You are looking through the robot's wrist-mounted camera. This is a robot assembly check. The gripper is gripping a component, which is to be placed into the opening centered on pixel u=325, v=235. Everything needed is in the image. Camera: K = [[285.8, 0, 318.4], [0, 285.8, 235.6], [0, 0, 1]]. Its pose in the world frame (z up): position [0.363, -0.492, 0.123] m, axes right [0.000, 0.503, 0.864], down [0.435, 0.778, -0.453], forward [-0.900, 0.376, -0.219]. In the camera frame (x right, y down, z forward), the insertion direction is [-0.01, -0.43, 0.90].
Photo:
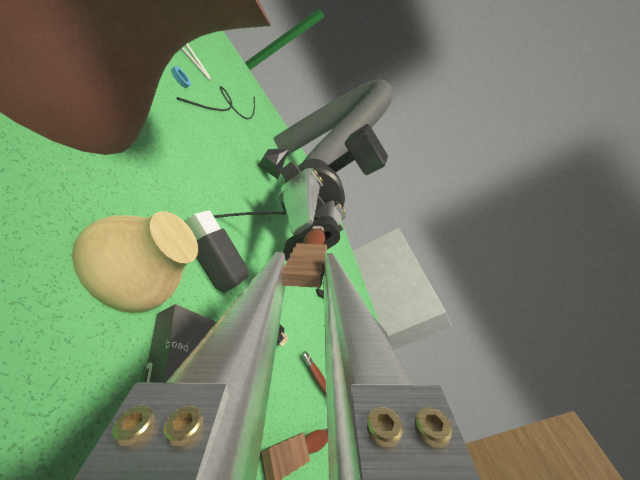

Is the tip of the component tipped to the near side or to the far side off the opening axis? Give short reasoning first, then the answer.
Tip at (317, 228)
50 mm back along its center line: (311, 249)
If it were straight, that would be at (318, 265)
The difference has a component of 15.5 px to the near side
At about 1.57 px/mm, that's 15.5 / 1.57 = 9.9 mm
Its tail end leans asin(9.9 / 50) = 11° that way, so its tip points to the far side
Final answer: Far side

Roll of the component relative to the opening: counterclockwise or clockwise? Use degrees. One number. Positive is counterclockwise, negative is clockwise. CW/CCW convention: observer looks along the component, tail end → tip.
-37

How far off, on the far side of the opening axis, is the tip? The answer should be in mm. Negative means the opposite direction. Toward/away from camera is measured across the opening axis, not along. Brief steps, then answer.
Tip at (317, 228), opening at (325, 235)
Gap along the axis ≈ 2.3 mm
Pushed straight in, it lands at (317, 227)
Its miss has a component of 8.9 px to the near side
Scale that way ≈ 1.25 px/mm
Offset = 8.9 / 1.25 = 7.1 mm
Final answer: -7.1

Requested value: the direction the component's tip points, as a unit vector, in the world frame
[-0.98, 0.20, -0.04]

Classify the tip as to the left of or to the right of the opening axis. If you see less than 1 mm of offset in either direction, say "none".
Left

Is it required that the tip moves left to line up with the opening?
No

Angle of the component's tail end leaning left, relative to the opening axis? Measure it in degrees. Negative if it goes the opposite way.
4

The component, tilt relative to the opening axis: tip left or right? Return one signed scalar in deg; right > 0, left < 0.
4

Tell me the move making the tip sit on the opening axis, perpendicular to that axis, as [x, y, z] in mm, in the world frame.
[0.0, 8.9, 1.6]

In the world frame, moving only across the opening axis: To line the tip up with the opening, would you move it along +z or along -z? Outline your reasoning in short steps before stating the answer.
Move right ≈ 5.6 mm, along [-0.01, 0.47, 0.88]
Move to the far side ≈ 7.1 mm, along [0.00, 0.88, -0.47]
z: 5.6 × 0.88 + 7.1 × -0.47 = 1.6 mm
Final answer: +z

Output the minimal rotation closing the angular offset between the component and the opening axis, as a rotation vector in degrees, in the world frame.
[0, 2, 12]

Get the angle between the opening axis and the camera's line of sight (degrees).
26
